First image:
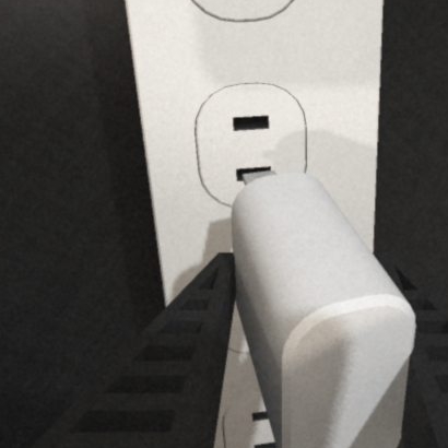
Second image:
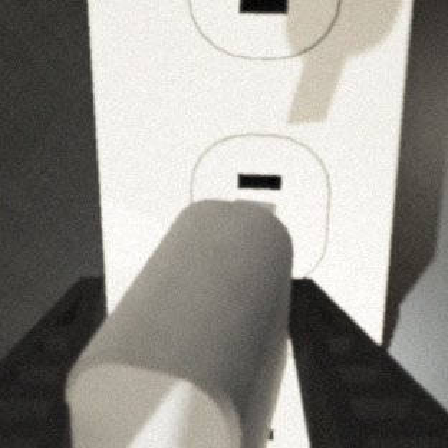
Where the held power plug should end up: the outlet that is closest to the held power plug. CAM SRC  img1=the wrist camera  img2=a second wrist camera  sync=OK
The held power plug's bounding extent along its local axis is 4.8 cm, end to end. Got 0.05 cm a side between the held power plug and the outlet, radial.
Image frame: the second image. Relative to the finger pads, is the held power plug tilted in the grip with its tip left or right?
right
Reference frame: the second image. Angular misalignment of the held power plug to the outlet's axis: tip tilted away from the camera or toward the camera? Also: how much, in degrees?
away, 1 degree
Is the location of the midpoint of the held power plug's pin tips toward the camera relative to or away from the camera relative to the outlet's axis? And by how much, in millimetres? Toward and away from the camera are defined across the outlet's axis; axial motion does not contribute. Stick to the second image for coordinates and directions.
toward, 4.4 mm
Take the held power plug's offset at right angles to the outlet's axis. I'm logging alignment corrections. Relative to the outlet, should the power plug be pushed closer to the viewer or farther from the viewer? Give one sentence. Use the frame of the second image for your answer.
It should be pushed farther from the viewer.
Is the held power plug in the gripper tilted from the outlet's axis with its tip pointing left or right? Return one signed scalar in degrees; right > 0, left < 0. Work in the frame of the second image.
10
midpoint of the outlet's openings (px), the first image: [252, 149]
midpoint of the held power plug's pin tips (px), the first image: [258, 202]
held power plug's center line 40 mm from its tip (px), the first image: [326, 350]
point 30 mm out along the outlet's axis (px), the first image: [260, 217]
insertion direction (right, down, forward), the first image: [-0.14, -0.35, 0.93]
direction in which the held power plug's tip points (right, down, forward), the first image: [-0.31, -0.35, 0.88]
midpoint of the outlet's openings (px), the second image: [259, 213]
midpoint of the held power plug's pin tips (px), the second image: [254, 240]
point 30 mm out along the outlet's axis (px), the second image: [252, 314]
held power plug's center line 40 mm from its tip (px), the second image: [175, 426]
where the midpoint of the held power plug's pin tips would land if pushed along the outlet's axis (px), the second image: [258, 191]
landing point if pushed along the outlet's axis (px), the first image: [254, 166]
